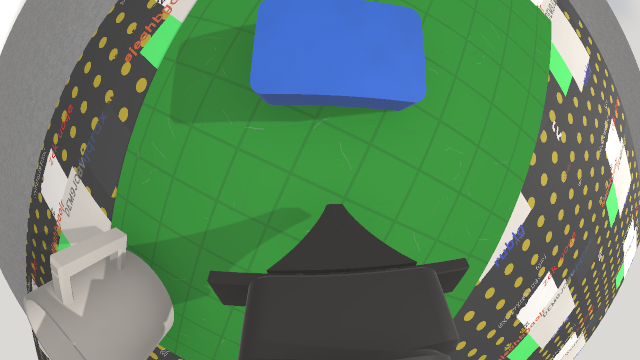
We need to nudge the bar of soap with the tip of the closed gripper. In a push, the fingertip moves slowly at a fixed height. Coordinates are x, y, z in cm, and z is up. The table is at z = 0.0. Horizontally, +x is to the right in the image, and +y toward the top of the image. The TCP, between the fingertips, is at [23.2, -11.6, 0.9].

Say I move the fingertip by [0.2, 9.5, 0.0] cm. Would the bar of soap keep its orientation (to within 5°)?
Yes.
